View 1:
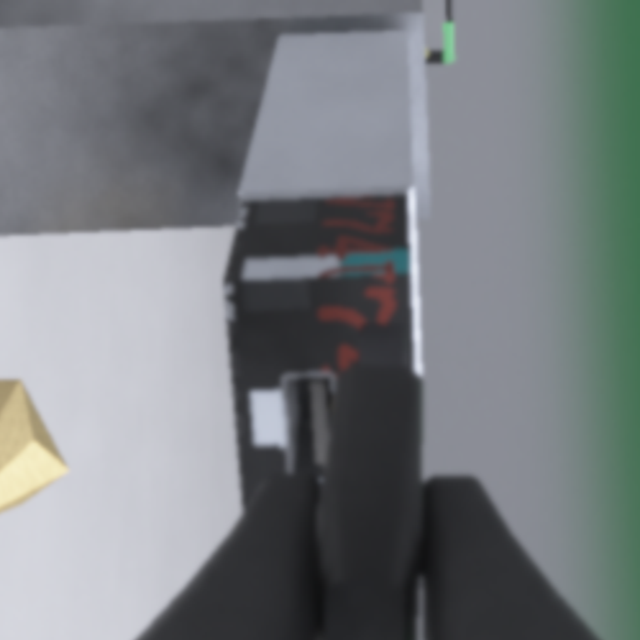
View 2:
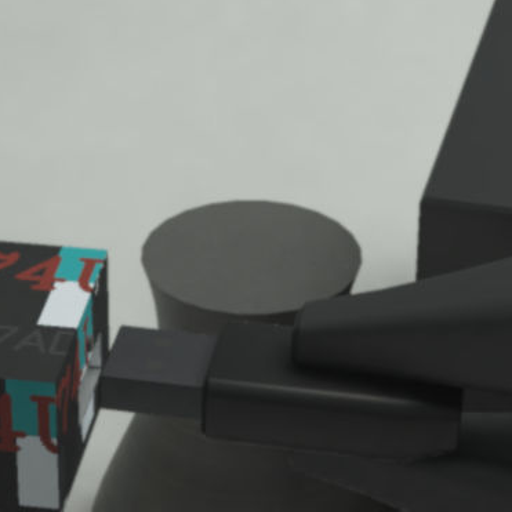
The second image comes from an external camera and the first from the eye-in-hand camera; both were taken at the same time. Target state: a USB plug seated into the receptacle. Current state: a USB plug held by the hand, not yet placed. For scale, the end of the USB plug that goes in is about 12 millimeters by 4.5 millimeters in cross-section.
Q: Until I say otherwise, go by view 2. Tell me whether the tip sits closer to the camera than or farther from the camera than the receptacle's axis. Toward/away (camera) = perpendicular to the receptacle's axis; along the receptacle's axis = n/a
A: closer
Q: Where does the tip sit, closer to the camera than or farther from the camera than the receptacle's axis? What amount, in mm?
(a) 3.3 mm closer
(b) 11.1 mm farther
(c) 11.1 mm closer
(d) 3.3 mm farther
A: c
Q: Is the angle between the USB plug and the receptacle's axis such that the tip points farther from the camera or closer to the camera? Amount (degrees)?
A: closer, 1°
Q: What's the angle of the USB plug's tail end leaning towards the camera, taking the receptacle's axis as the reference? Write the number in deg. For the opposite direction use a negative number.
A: -1
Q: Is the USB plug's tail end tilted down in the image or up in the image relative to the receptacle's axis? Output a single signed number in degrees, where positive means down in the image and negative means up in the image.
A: 1
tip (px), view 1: (382, 375)
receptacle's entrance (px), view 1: (311, 428)
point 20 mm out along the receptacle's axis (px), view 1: (300, 545)
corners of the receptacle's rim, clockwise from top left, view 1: (284, 377), (331, 375), (337, 478), (291, 480)
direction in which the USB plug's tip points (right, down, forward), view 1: [-0.02, -0.30, 0.95]
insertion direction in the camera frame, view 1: [-0.05, -0.31, 0.95]
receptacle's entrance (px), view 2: (89, 380)
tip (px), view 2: (109, 366)
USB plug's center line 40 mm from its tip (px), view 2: (457, 406)
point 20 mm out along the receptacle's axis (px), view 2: (256, 395)
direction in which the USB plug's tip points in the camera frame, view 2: [-0.99, -0.10, 0.09]
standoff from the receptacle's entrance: 4.2 mm
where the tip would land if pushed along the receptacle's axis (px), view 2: (73, 362)
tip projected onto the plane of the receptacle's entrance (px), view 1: (382, 355)
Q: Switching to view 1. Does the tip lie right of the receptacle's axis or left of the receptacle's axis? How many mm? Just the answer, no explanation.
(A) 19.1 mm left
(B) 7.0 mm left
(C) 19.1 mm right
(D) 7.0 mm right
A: D
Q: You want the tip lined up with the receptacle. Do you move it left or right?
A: left
